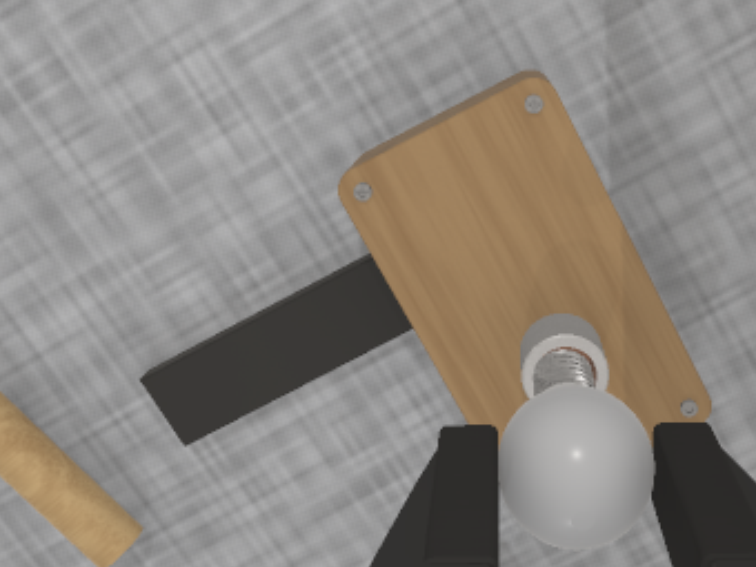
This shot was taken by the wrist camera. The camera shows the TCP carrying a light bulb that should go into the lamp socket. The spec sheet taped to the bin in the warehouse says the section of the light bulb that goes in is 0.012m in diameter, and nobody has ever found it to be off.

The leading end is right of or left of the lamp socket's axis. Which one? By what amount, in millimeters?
Left, 0.5 mm

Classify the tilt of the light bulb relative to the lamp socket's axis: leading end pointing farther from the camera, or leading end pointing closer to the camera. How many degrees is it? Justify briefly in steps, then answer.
Leading end at (562, 374)
30 mm back along its center line: (576, 476)
If it were straight, that would be at (576, 452)
The difference has a component of 24.5 px farther from the camera
At about 5.58 px/mm, that's 24.5 / 5.58 = 4.4 mm
Its tail end leans asin(4.4 / 30) = 8° that way, so its leading end points closer to the camera
Answer: Closer, 8 degrees

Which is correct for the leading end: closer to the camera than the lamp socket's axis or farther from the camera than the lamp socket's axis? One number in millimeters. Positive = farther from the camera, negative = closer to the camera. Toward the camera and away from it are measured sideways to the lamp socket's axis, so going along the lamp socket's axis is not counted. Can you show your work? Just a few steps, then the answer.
Leading end at (562, 374), lamp socket at (565, 376)
Gap along the axis ≈ 12.0 mm
Pushed straight in, it lands at (557, 349)
Its miss has a component of 27.7 px closer to the camera
Scale that way ≈ 4.42 px/mm
Offset = 27.7 / 4.42 = 6.3 mm
Answer: -6.3

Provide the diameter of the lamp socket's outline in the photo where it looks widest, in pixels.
63 px

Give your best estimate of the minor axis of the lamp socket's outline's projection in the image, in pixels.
58 px

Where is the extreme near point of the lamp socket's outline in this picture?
(560, 347)

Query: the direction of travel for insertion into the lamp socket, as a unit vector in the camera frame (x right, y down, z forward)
[-0.01, -0.21, 0.98]

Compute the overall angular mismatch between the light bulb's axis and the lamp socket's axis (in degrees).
8 degrees

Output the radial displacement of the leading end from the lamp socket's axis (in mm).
6.3 mm
